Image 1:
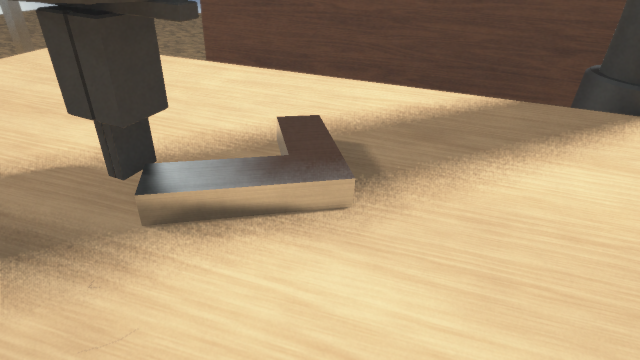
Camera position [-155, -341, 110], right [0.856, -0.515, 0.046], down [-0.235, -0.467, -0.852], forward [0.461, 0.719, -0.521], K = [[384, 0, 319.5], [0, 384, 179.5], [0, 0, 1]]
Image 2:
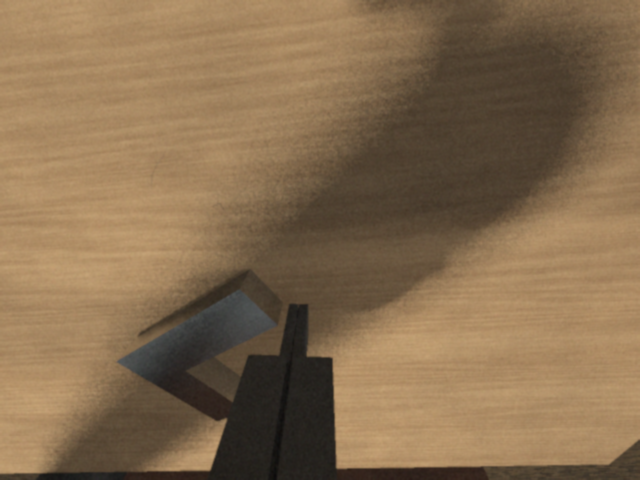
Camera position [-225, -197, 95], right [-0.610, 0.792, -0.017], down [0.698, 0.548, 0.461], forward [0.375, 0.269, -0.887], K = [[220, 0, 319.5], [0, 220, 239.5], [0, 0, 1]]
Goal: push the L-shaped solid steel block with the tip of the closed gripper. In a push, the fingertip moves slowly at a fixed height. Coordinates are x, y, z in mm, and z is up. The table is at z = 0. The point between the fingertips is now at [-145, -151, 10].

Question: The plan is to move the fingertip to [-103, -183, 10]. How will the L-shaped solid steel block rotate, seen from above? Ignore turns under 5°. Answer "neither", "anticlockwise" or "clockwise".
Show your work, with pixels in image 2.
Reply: The push goes from [299, 319] to [210, 335].
In image 2, it goes mostly left.
The center of mass is at [202, 353].
The push's line passes above the center of mass.
Pushing left, above the center of mass, turns it counterclockwise.
Answer: anticlockwise

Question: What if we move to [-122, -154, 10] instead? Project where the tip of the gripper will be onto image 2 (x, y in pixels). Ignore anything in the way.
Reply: [272, 339]
